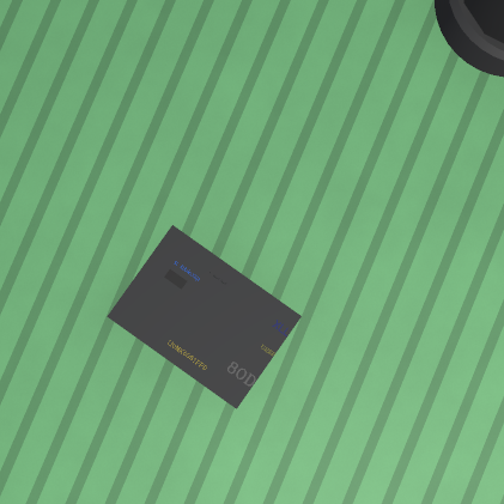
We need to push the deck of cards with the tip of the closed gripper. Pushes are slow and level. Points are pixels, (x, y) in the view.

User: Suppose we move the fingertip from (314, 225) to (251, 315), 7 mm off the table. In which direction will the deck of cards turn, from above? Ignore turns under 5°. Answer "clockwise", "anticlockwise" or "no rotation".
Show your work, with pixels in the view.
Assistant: In the view, it goes mostly down.
The center of mass is at (204, 315).
The push's line passes right of the center of mass.
Pushing down, right of the center of mass, turns it clockwise.
Answer: clockwise
